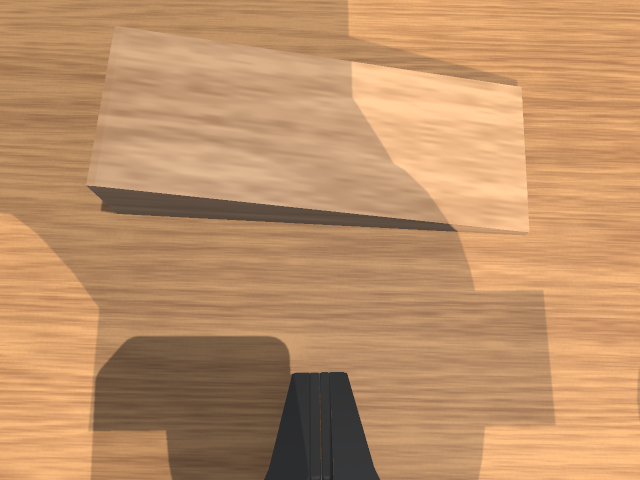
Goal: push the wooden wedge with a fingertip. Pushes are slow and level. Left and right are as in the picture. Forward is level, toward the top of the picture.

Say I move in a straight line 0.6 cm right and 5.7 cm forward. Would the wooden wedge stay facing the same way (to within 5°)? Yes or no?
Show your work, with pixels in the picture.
The push goes from [319, 376] to [341, 169].
In the picture, it goes mostly up.
The center of mass is at [273, 136]. Projected to the push's height, it's at [274, 141].
The push's line passes right of the center of mass.
Pushing up, right of the center of mass, turns it counterclockwise.
Answer: No

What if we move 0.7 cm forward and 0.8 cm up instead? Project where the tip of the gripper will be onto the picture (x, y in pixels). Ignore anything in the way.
[319, 346]

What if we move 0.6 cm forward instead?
[319, 351]
